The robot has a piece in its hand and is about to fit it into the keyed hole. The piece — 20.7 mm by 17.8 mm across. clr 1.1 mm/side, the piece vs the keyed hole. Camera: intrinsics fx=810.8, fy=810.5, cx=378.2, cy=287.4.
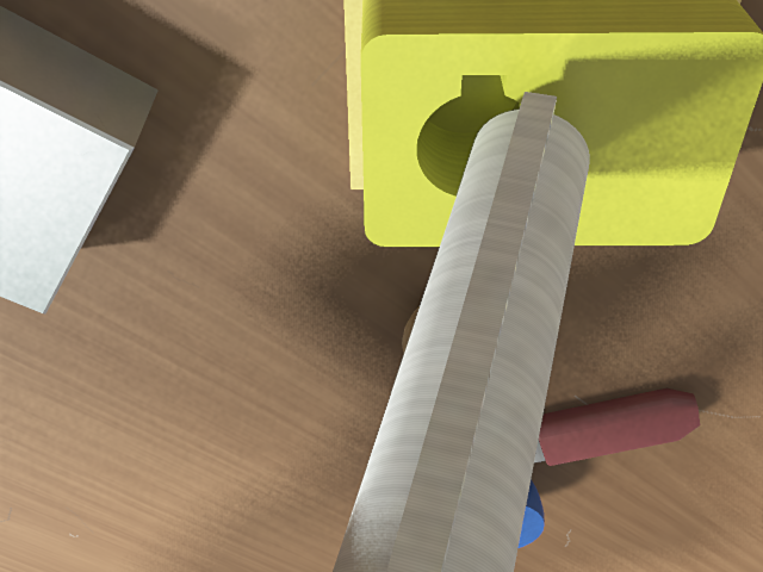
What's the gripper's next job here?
Swing the piece's tail end 18 deg to the right and 3 deg nearer to the camera, pivoting on its tip. Shift the piece 0.76 cm to the left. Then slide it straight in.
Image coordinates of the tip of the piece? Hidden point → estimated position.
[530, 157]
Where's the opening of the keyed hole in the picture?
[478, 148]
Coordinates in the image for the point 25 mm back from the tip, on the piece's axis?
[500, 274]
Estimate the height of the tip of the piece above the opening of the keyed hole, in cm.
0.64
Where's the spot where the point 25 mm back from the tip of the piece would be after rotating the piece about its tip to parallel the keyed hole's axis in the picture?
[557, 261]
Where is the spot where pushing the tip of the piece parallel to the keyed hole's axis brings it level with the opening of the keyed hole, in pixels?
[524, 135]
